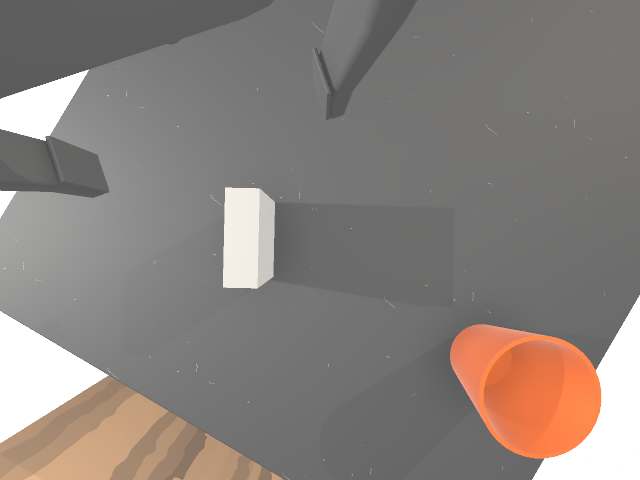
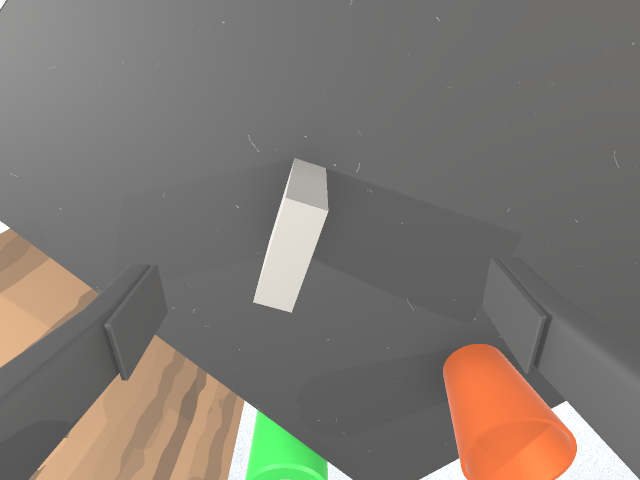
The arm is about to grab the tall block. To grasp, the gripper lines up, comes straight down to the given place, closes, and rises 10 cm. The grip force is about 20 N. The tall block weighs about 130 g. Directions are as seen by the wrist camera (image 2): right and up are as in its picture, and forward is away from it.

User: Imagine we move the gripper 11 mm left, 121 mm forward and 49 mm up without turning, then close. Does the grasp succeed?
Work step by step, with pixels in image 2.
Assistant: Open fingertips: (224, 184) and (386, 181)
Their height above the table: 47 mm
Way in: clear.
The fingers overlap it by 40 mm from their tips.
Width at the pads: 26 mm
Once gripped, the pads press on it about 10° from head-on.
Weight: about 130 g
Center of mass: (293, 228), 32 mm horizontally from the middle of where it's gripped
The pads can hold that.
Answer: Yes

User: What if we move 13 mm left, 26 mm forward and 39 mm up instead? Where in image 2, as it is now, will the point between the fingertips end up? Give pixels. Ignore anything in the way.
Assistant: (288, 173)

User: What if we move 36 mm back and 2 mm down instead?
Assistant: (325, 314)

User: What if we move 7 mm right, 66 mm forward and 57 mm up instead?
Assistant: (337, 150)

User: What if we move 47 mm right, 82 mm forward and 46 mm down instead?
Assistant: (412, 355)
